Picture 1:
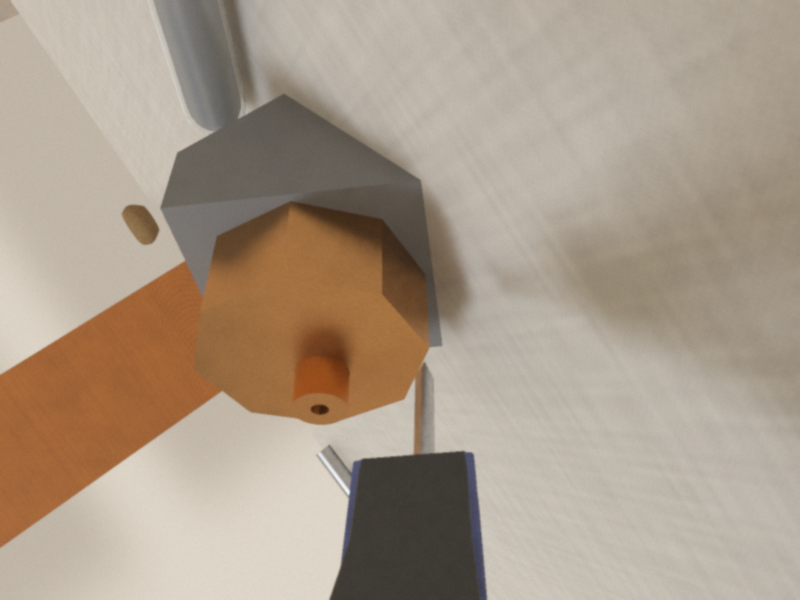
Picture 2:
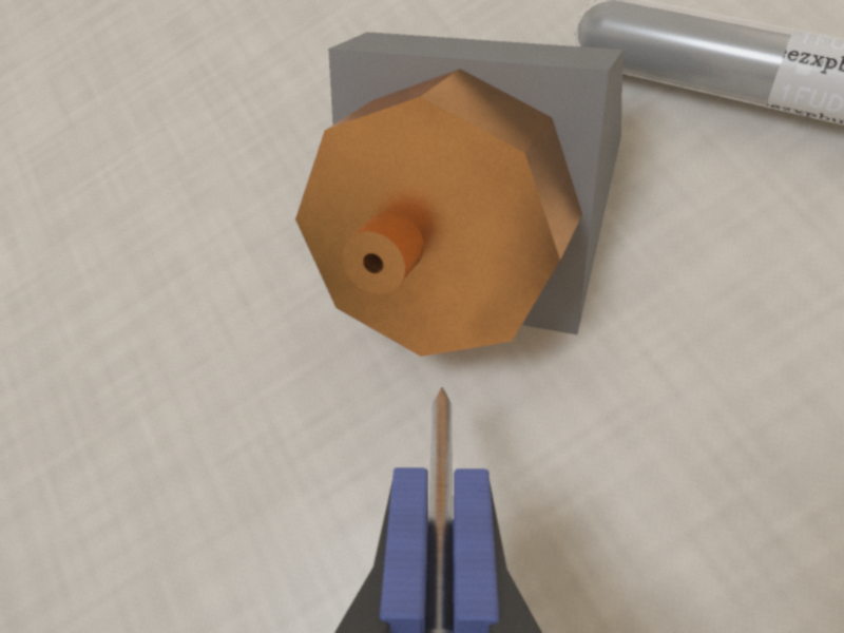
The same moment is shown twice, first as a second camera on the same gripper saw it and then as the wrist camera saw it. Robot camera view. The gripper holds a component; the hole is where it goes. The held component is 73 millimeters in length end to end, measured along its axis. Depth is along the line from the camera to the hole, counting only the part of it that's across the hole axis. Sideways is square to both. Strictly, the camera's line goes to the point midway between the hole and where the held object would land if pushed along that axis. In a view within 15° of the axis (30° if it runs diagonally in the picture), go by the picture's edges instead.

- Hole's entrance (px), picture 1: (319, 409)
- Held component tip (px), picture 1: (424, 363)
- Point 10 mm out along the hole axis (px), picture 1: (317, 441)
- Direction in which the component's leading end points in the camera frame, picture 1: [0.03, -0.49, 0.87]
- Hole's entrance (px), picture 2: (373, 263)
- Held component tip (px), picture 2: (442, 388)
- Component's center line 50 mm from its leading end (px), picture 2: (440, 546)
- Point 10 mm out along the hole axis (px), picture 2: (354, 282)
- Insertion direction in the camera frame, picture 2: [0.34, -0.47, 0.81]
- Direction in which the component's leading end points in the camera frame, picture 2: [0.03, -0.49, 0.87]
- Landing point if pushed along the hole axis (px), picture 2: (442, 387)
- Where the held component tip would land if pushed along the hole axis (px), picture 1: (424, 362)
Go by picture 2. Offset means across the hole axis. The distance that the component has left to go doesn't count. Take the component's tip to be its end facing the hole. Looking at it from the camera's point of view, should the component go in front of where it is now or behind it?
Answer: front
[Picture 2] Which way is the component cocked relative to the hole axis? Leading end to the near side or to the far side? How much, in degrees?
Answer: Far side, 10°
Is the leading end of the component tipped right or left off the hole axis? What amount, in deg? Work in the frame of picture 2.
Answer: Left, 16°
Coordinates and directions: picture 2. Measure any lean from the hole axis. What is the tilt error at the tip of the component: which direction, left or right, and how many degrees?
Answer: Left, 16°
